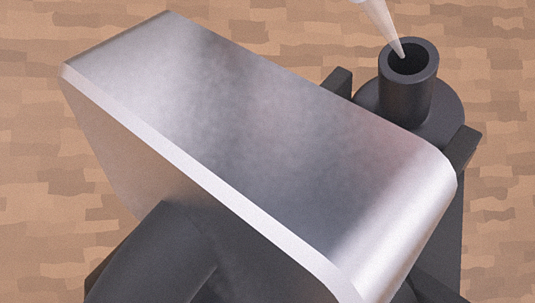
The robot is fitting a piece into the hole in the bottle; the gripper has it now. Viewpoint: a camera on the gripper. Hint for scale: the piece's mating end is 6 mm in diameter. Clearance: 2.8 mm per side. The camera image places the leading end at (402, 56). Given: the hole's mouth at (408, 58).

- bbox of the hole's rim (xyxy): [387, 42, 429, 75]
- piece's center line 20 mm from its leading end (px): (377, 12)
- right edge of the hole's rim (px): (429, 58)
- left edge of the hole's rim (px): (387, 58)
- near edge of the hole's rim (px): (406, 75)
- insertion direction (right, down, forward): [0.27, 0.41, 0.87]
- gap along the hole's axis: 8.3 mm
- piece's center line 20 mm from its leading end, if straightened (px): (406, 1)
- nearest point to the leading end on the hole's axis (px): (409, 40)
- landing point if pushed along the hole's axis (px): (401, 74)
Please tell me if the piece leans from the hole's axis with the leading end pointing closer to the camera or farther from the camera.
farther
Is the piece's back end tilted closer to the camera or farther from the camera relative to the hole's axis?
closer
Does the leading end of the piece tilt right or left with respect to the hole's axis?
right
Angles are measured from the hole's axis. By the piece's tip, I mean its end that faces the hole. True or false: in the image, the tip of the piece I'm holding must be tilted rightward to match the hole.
False
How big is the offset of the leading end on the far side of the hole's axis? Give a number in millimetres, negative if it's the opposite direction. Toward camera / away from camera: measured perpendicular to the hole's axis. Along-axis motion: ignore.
-5.5
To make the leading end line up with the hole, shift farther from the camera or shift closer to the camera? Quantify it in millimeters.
farther, 5.5 mm
